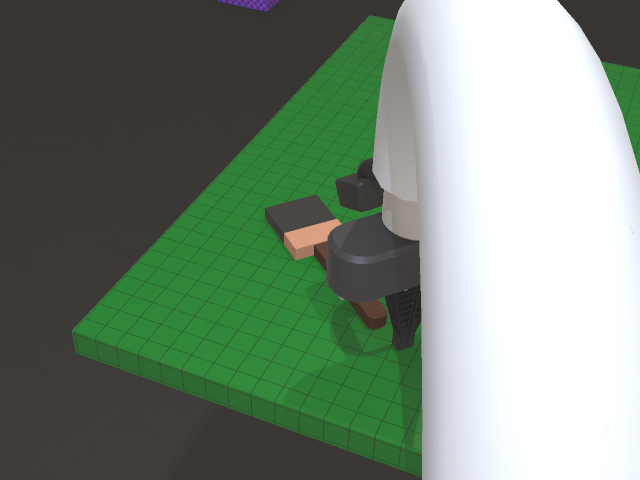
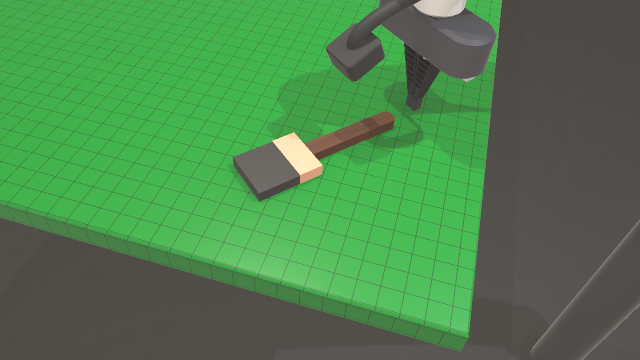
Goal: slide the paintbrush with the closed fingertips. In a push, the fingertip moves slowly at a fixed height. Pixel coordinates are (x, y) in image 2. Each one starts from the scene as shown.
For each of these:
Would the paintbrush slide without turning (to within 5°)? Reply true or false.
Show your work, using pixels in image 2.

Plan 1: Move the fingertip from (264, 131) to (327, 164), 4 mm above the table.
Center of mass: (305, 153)
Looking along the push, its line passes 2 mm left of the center of mass.
That leaves almost no lever to turn it.
Answer: true

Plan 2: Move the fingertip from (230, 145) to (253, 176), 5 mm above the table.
Center of mass: (305, 153)
Looking along the push, its line passes 61 mm right of the center of mass.
Pushing on the right turns it counterclockwise.
Answer: false

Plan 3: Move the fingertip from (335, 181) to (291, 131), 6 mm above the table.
Center of mass: (305, 153)
Looking along the push, its line passes 5 mm right of the center of mass.
Pushing on the right turns it counterclockwise.
Answer: false

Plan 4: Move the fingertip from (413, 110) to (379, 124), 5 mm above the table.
Center of mass: (305, 153)
The line of the push goes through the center of mass.
That leaves almost no lever to turn it.
Answer: true

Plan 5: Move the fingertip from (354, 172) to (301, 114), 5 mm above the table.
Center of mass: (305, 153)
Looking along the push, its line passes 29 mm right of the center of mass.
Pushing on the right turns it counterclockwise.
Answer: false
